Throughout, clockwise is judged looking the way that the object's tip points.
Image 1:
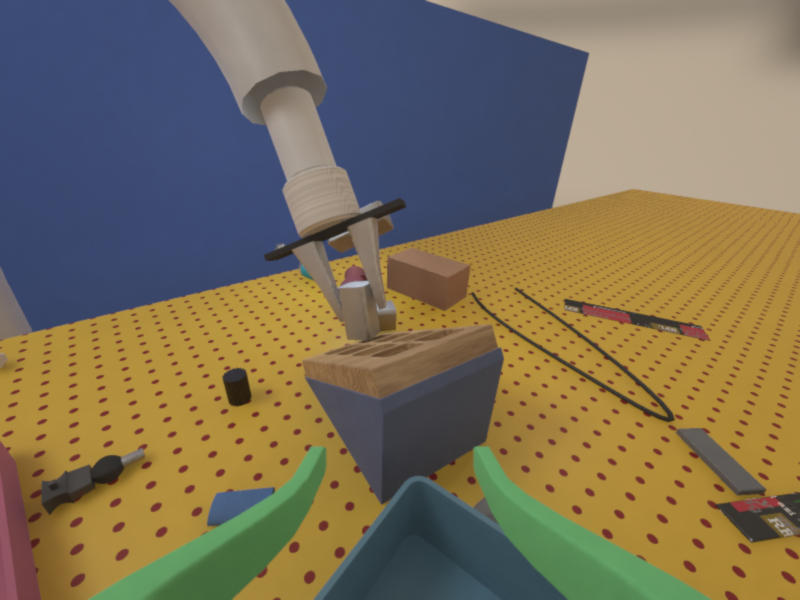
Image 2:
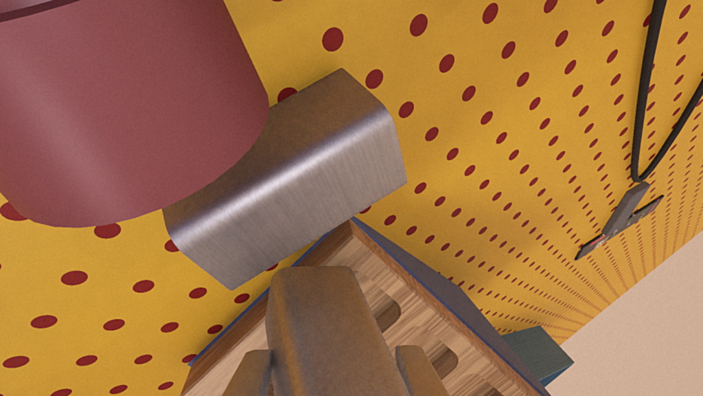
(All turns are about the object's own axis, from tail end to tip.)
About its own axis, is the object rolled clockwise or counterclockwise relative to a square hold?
clockwise
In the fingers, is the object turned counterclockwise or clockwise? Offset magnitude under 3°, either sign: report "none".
clockwise
